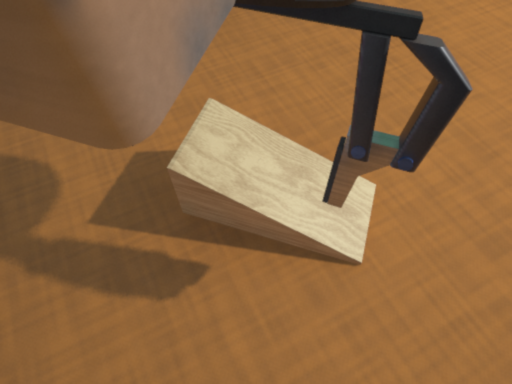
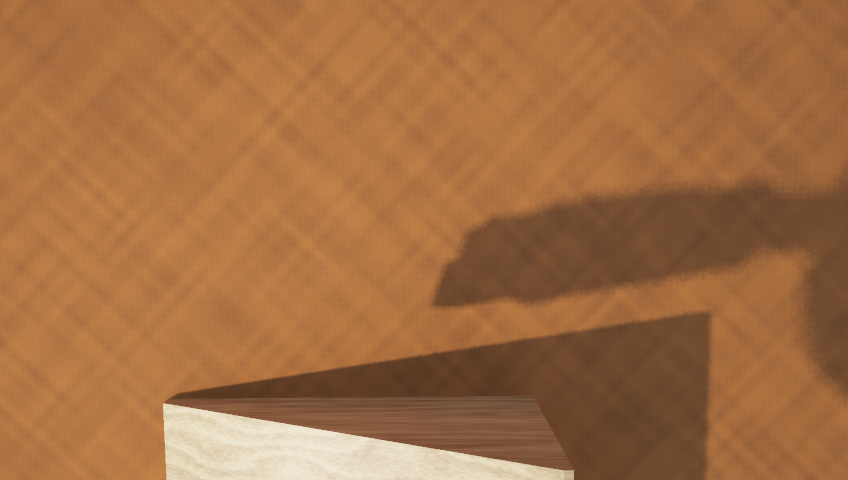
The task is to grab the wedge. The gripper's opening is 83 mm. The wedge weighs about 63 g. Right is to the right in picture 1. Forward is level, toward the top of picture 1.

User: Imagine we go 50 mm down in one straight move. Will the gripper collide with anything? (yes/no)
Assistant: yes
